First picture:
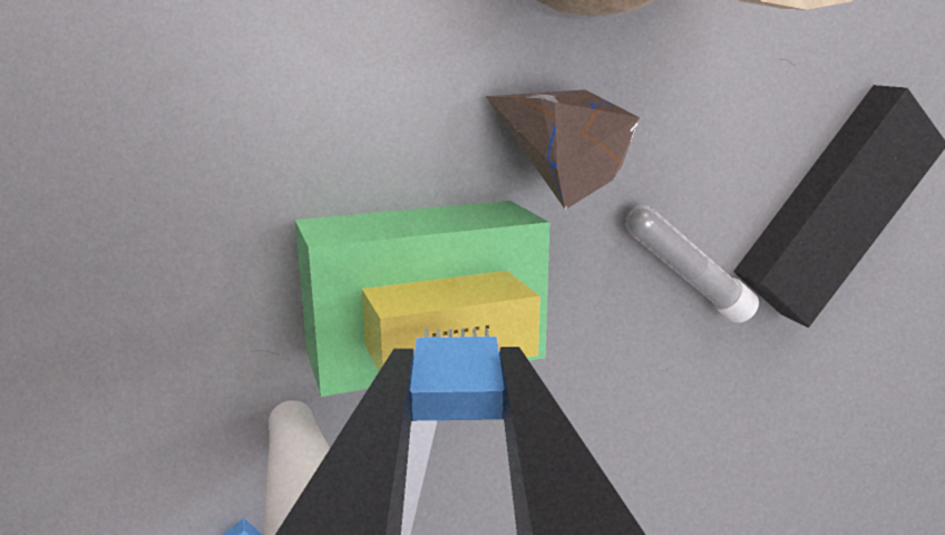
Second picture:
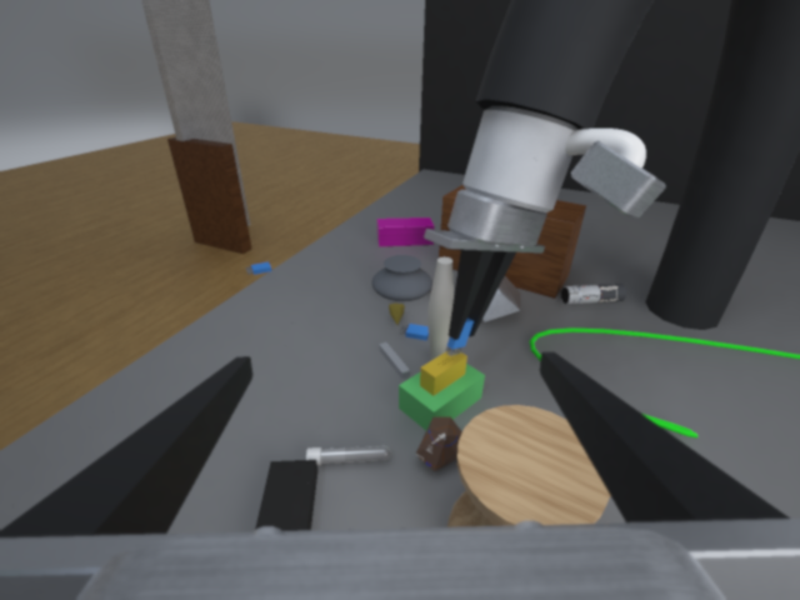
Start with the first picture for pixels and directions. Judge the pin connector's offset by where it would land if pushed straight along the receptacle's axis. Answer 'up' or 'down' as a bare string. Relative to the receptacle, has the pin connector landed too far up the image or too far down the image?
up

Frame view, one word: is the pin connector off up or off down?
up

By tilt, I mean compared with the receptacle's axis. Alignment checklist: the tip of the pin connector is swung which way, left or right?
right

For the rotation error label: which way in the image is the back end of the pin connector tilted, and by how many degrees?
Left, 19°

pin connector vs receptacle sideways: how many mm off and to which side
4 mm, left

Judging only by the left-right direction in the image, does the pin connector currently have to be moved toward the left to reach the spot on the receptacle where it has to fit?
No
